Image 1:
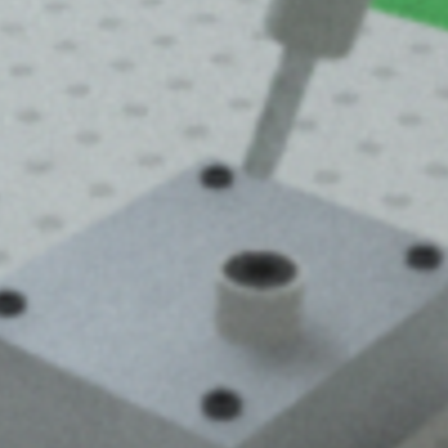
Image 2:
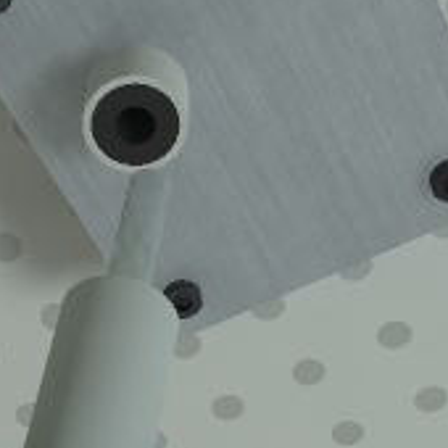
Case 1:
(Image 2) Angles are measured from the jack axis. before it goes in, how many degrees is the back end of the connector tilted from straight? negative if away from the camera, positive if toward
-13°

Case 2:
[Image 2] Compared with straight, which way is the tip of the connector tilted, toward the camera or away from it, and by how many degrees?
Toward the camera, 13°

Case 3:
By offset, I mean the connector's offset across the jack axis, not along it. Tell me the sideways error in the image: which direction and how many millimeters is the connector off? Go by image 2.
Right, 1.8 mm

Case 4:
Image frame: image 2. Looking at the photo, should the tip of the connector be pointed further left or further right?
It should be pointed further left.

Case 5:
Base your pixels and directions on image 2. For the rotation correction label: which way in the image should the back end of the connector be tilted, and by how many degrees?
Right, 7°

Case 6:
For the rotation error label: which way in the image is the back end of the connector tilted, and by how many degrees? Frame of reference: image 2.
Left, 7°
